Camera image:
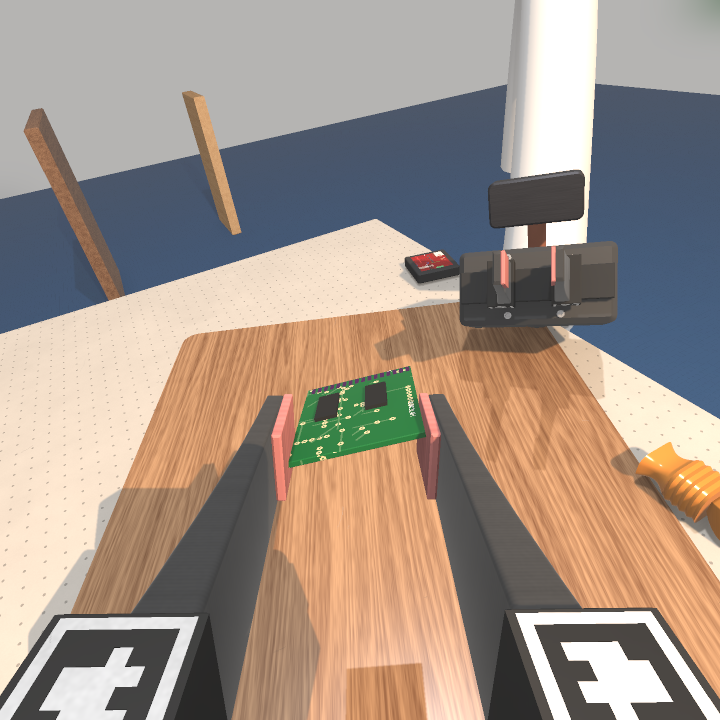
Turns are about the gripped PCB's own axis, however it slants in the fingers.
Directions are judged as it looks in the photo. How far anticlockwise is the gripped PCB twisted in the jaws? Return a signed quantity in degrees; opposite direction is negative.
15
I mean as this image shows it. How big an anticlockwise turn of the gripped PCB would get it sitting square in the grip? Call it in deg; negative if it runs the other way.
-15
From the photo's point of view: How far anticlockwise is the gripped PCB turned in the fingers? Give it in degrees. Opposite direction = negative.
15
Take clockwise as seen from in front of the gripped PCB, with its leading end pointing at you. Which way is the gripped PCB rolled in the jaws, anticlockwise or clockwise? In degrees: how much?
15° clockwise
